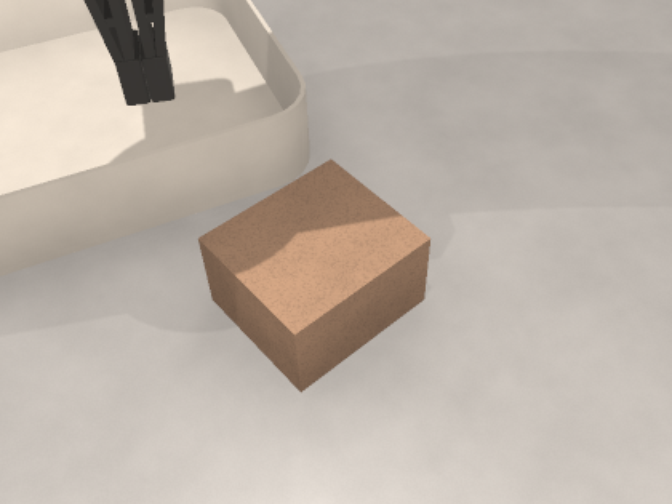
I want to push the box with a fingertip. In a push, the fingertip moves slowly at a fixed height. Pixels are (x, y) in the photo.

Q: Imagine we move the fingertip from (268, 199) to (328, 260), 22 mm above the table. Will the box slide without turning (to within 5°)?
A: No
